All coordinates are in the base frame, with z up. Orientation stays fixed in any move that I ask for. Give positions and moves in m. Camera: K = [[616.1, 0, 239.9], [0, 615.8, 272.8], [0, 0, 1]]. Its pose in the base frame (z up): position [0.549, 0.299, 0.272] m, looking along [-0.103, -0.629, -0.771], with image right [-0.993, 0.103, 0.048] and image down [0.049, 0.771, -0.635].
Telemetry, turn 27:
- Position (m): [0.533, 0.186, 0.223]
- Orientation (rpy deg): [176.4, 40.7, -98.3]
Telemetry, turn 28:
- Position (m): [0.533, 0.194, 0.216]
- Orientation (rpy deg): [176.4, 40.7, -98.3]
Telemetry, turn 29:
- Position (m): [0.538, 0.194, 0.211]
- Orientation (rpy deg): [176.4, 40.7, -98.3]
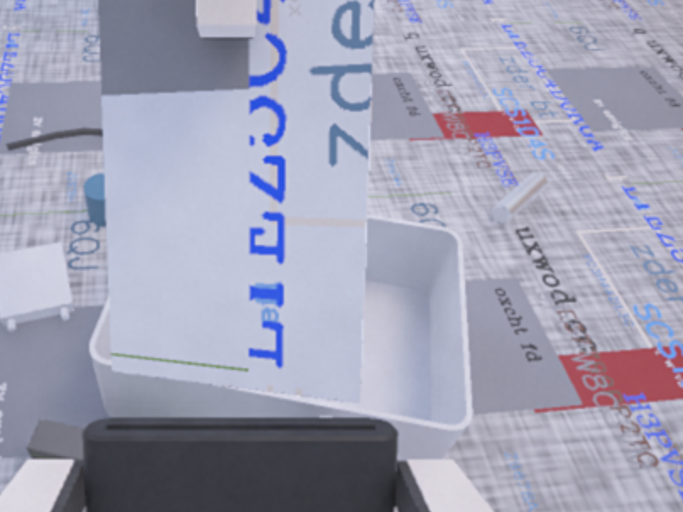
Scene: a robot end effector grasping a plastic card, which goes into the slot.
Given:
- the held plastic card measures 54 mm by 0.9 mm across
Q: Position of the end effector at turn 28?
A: [0.533, 0.194, 0.216]
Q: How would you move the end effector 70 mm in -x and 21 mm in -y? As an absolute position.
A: [0.468, 0.173, 0.211]
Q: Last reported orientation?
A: [176.4, 40.7, -98.3]
